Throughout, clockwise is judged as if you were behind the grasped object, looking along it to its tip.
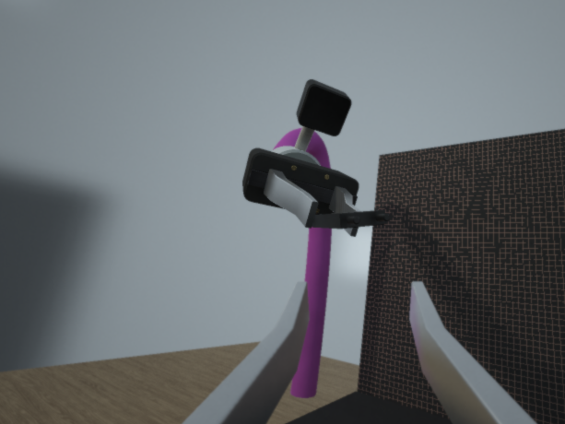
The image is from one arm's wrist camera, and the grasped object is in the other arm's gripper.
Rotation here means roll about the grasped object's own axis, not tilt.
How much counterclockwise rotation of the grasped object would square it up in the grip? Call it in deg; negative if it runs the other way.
16
